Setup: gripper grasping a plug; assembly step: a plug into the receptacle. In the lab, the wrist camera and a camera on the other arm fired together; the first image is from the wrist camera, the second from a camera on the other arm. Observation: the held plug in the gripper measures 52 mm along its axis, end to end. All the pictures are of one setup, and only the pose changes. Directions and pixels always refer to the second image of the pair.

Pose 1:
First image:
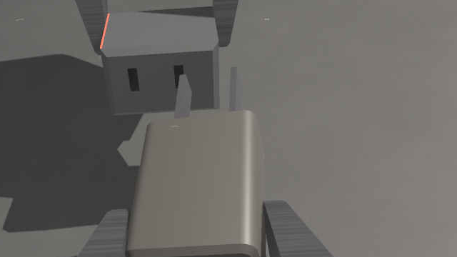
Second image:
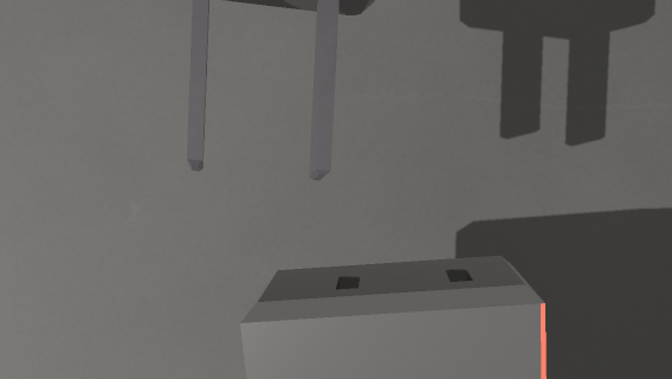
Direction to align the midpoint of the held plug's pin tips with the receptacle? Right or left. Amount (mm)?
14.8 mm right

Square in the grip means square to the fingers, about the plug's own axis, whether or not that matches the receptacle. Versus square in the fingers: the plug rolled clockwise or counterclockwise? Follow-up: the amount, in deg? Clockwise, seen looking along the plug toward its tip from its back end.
12° counterclockwise
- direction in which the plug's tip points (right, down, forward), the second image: [-0.05, 1.00, 0.07]

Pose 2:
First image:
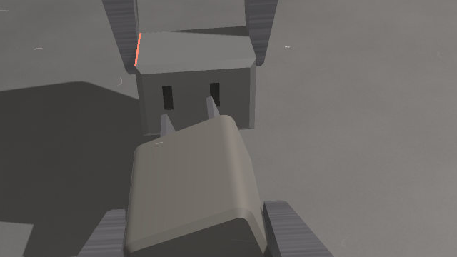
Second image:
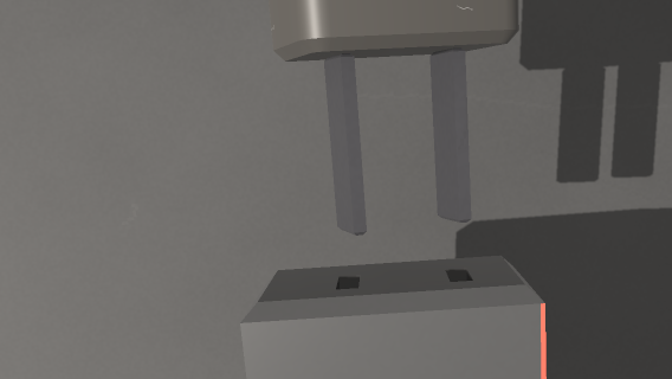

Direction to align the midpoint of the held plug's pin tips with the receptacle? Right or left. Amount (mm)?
0.4 mm left

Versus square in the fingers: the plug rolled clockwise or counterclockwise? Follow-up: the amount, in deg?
20° counterclockwise
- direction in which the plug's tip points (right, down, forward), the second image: [0.07, 0.96, 0.28]

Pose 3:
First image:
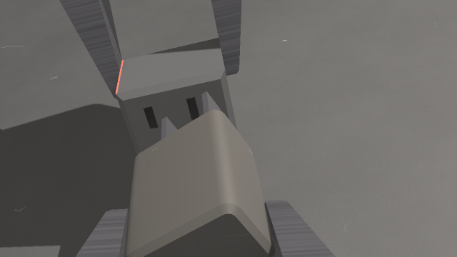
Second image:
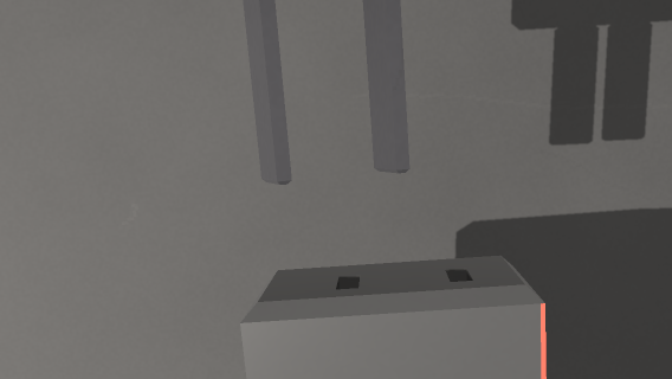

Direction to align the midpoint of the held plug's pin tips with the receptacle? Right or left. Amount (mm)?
6.6 mm right

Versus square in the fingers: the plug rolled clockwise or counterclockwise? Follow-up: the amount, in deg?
32° counterclockwise
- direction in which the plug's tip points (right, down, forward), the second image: [0.07, 0.96, 0.27]

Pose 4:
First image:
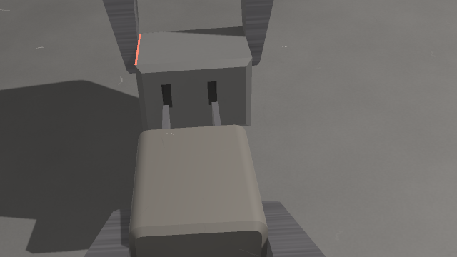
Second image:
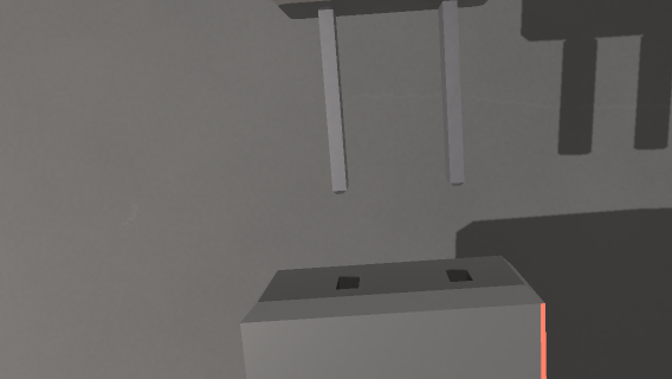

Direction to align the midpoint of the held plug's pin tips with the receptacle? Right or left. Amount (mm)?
0.0 mm

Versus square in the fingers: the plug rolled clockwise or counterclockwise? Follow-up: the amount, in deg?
0°
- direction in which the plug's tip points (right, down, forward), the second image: [0.07, 0.96, 0.27]

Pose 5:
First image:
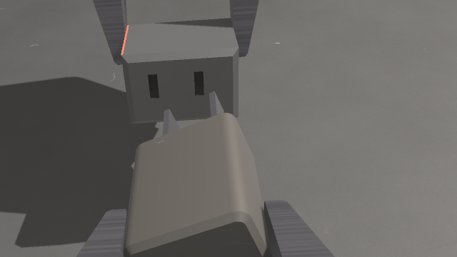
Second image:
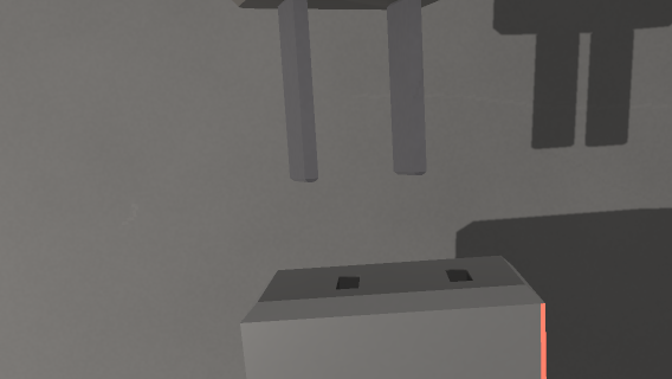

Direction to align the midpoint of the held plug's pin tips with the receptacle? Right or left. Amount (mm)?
4.4 mm right

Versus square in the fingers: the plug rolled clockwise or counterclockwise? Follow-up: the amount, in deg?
21° counterclockwise
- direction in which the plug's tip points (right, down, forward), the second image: [0.05, 0.97, 0.24]
